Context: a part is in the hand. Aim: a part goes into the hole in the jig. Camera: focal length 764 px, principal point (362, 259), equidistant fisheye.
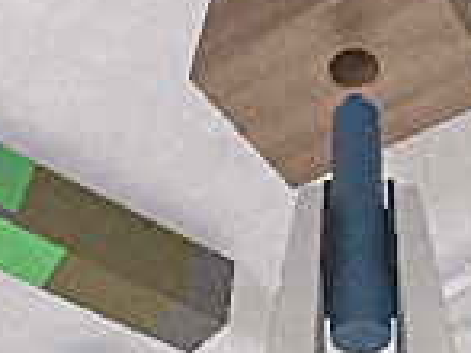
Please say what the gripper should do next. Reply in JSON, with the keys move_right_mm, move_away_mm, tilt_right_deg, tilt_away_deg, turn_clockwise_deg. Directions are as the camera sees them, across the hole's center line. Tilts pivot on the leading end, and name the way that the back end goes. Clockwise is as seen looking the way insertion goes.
{"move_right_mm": -0.2, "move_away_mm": 0.1, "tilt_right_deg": 0, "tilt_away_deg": 0, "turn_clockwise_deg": 0}
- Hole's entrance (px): (354, 70)
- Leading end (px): (355, 100)
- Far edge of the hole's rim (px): (354, 89)
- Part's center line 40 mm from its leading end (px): (360, 302)
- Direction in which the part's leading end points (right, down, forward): [-0.02, -0.76, 0.65]

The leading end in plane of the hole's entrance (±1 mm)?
No
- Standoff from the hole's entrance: 8.5 mm
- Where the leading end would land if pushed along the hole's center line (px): (355, 69)
